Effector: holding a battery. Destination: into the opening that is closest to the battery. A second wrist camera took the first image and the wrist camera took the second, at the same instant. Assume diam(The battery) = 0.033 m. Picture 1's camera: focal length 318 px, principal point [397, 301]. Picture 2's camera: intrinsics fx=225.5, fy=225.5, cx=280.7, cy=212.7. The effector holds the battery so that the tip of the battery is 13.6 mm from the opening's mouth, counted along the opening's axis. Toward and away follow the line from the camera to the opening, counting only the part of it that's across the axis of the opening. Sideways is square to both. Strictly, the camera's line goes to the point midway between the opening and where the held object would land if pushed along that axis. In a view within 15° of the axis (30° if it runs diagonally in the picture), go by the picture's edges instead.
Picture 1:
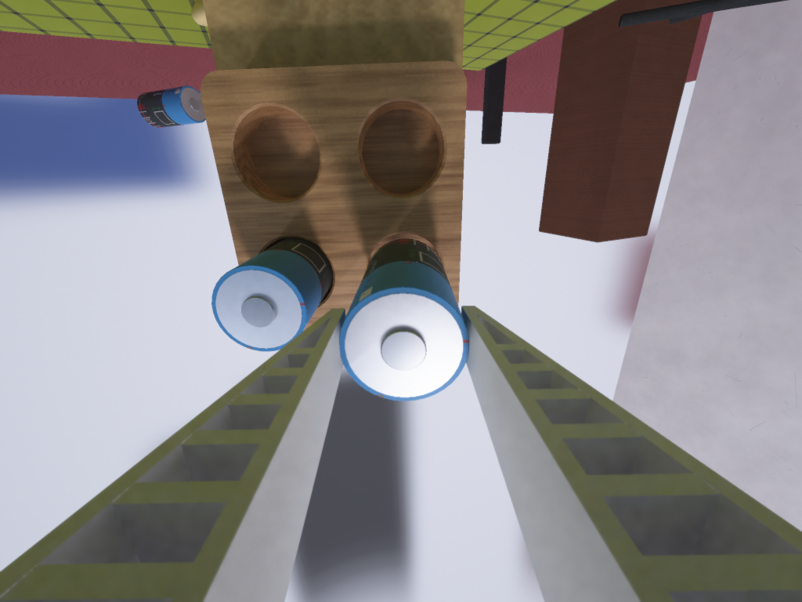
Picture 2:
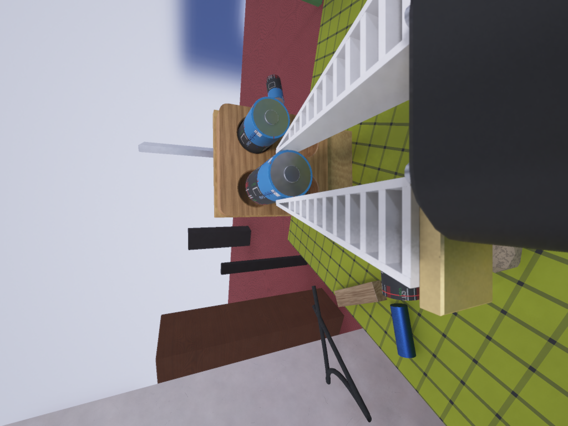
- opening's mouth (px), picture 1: [404, 271]
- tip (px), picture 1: [405, 276]
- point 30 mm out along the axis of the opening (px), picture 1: [406, 293]
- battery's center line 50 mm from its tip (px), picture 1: [404, 329]
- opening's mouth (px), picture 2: [256, 188]
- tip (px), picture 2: [262, 186]
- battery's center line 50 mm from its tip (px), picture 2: [284, 177]
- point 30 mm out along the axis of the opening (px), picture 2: [267, 184]
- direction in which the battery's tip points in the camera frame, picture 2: [-0.39, 0.03, 0.92]
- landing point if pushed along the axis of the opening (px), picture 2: [258, 188]
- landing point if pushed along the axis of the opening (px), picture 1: [404, 268]

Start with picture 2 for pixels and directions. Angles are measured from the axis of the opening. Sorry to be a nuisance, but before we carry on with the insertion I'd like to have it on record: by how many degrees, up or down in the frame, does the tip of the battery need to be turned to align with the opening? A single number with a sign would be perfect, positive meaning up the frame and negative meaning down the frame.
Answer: +2°

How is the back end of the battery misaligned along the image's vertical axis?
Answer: Tilted up

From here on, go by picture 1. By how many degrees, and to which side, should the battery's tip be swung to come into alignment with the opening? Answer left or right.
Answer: 2 degrees, left
